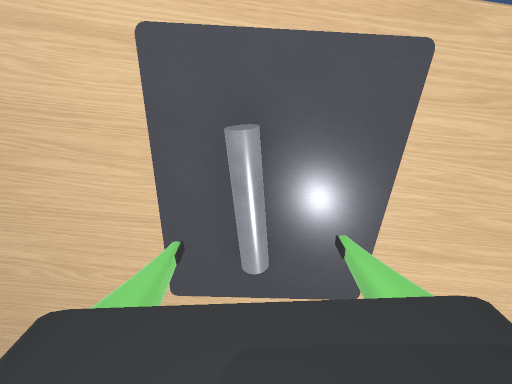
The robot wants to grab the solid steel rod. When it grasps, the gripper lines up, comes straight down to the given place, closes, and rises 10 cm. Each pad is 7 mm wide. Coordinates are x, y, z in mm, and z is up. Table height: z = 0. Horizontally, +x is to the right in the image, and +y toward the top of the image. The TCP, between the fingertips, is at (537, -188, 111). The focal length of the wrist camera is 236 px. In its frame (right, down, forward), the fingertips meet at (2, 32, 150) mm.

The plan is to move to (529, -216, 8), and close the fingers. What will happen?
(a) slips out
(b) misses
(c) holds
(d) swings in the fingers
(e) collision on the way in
c

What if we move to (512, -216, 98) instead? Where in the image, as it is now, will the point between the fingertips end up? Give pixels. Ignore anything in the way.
(224, 264)

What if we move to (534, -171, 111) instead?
(255, 219)
